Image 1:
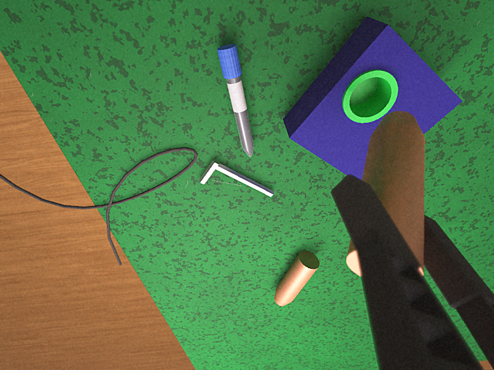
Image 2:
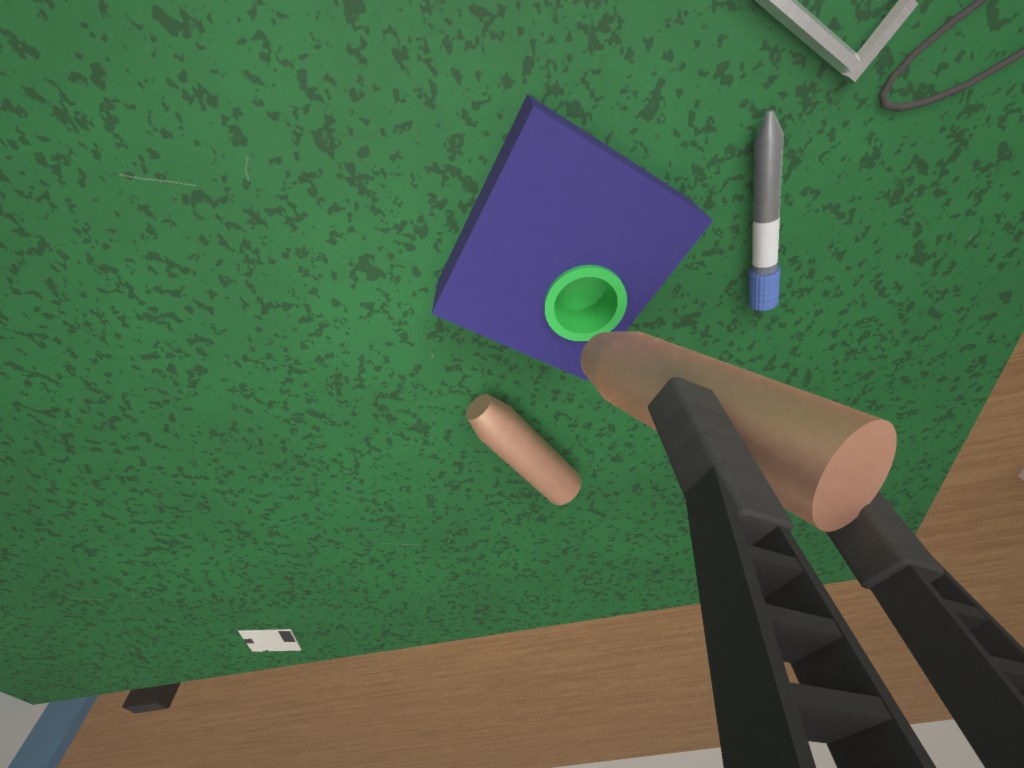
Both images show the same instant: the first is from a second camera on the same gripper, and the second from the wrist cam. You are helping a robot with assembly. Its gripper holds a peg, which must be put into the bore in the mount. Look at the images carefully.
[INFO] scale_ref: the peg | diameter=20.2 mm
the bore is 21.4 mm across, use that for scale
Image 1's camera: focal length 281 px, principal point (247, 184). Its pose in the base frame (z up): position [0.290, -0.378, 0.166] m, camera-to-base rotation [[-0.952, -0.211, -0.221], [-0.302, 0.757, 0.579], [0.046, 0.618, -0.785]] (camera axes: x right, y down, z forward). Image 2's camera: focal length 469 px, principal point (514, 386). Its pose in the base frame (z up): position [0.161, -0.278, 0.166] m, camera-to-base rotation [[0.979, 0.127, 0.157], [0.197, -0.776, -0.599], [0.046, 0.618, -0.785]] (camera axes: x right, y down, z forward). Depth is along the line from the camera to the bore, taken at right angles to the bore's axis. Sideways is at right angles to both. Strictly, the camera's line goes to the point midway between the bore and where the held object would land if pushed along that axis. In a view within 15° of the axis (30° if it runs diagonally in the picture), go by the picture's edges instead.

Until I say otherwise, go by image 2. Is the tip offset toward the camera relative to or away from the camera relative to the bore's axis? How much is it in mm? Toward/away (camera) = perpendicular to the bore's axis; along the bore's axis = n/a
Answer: 0.5 mm toward
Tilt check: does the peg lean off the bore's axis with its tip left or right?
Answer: left
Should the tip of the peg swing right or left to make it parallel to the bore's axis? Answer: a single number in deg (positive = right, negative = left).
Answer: 27
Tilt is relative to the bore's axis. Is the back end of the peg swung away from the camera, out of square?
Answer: No
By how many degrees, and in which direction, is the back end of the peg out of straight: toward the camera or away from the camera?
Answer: 6°, toward the camera
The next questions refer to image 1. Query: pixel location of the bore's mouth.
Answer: (370, 98)
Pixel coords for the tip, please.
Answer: (397, 124)
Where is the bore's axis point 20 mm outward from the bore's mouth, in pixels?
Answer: (387, 114)
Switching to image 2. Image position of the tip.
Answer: (601, 355)
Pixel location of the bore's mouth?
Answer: (585, 306)
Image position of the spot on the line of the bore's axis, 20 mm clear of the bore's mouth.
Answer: (596, 338)
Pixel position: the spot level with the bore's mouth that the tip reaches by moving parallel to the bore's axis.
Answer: (584, 305)
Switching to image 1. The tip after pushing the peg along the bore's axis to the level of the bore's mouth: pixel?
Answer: (371, 98)
